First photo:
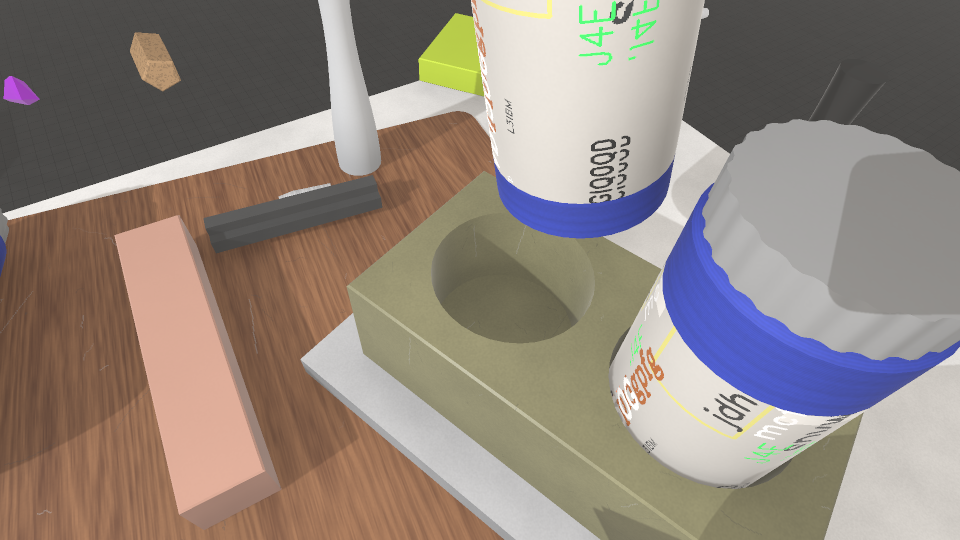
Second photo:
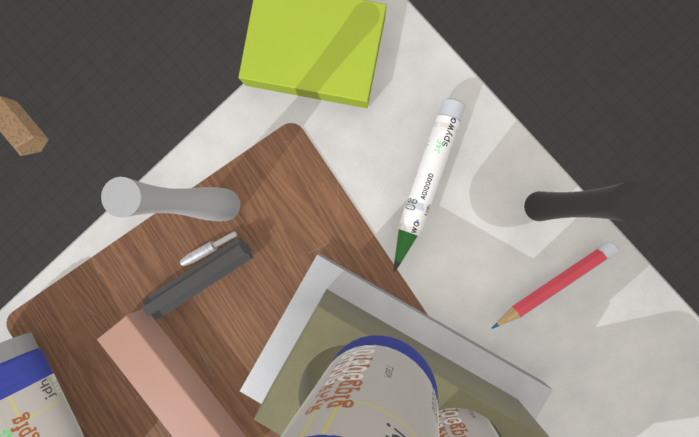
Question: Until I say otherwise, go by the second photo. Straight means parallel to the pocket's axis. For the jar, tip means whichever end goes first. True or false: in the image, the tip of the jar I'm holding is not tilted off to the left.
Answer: True

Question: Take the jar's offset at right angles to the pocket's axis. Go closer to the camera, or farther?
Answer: Farther.

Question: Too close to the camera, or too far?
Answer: Too close.

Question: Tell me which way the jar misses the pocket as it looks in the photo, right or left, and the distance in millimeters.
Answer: Right, 17 millimeters

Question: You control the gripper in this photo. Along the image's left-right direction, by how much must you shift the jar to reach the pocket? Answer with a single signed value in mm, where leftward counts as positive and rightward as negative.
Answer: +17 mm
